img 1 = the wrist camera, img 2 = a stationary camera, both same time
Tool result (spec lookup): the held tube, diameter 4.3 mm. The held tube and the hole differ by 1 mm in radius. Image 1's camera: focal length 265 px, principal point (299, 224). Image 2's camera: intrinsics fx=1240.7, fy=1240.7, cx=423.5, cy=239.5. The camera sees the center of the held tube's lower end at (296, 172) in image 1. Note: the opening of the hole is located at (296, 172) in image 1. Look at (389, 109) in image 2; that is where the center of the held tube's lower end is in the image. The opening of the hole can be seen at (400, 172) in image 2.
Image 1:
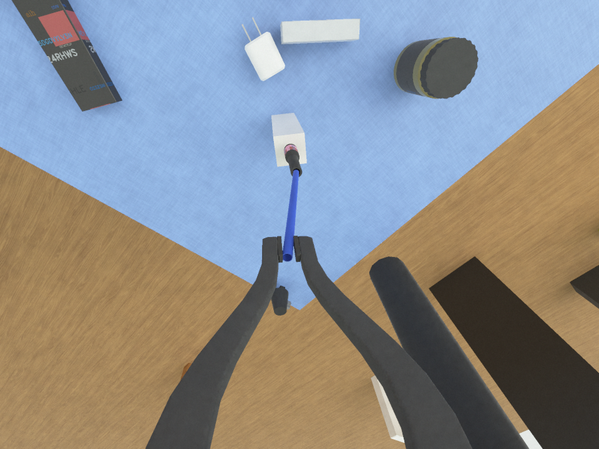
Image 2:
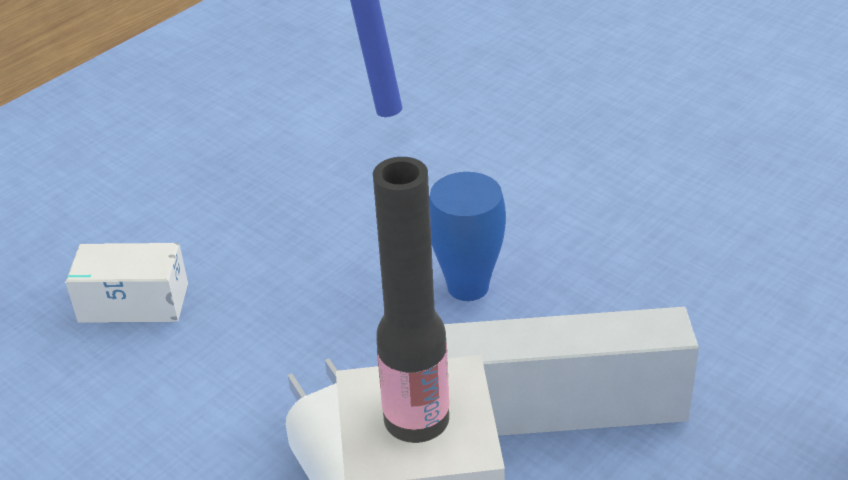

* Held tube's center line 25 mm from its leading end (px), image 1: (294, 185)
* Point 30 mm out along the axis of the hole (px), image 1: (300, 188)
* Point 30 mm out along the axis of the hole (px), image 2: (389, 10)
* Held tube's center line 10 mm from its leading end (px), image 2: (377, 55)
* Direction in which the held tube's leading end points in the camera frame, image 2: [0.17, 0.77, 0.62]
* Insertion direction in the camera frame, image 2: [0.04, 0.76, 0.65]
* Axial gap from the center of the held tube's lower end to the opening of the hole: 10.1 mm
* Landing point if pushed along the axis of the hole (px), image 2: (392, 160)
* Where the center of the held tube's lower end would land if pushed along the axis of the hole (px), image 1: (294, 167)

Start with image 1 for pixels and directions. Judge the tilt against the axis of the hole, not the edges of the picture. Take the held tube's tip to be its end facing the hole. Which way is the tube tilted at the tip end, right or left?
Right

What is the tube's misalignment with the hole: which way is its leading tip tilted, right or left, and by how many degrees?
Right, 7 degrees

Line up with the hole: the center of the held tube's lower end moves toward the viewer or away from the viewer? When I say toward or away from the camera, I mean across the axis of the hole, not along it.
Away

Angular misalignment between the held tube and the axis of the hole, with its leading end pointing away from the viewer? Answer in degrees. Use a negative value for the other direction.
3

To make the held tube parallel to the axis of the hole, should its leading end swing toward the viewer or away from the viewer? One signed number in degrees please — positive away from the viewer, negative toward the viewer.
-3

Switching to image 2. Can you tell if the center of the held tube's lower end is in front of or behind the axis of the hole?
Behind

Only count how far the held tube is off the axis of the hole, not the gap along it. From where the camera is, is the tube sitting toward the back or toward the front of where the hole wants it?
back
